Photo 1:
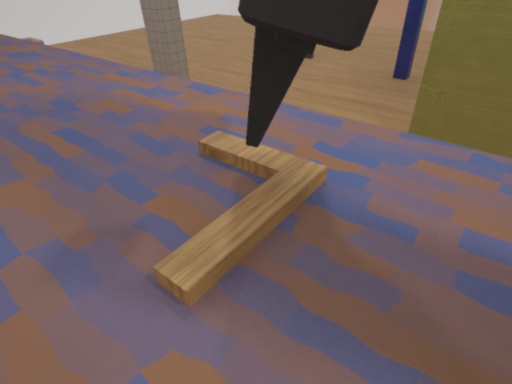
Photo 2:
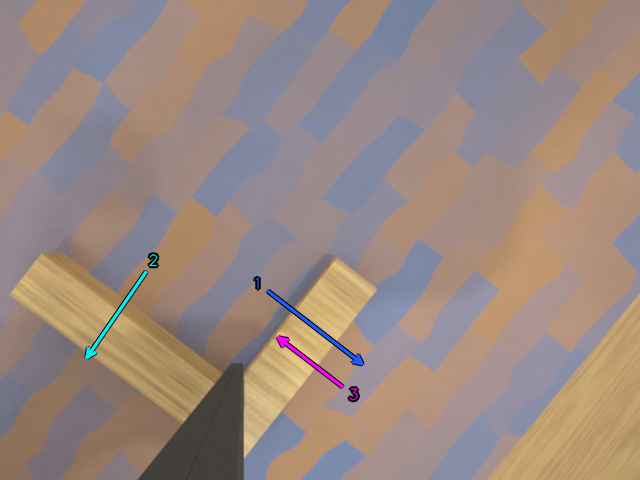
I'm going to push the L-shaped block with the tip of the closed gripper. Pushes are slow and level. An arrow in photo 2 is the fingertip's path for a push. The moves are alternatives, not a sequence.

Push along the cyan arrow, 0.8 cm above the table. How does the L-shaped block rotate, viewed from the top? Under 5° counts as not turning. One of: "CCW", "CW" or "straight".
CCW

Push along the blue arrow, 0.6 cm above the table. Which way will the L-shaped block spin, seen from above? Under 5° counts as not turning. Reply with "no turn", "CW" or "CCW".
CW
